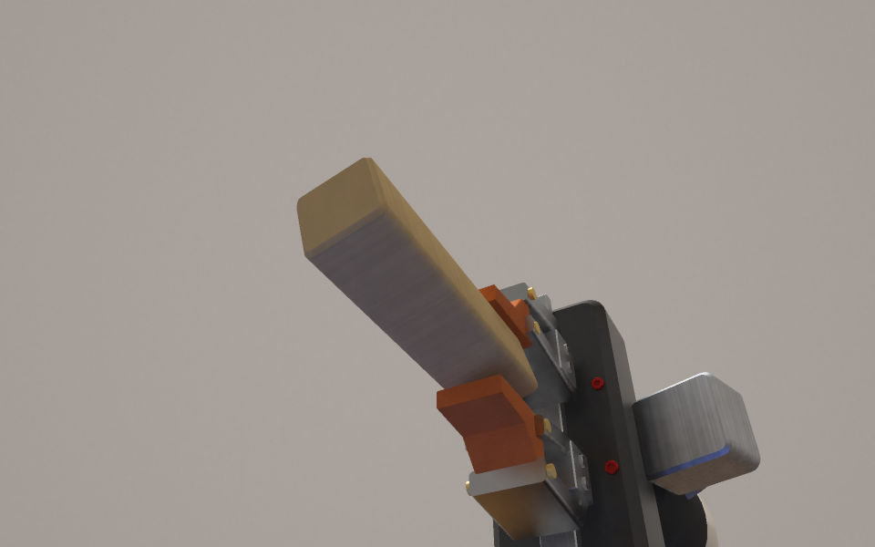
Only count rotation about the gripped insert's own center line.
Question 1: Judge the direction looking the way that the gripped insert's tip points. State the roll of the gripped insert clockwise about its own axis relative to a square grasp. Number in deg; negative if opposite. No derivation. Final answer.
16
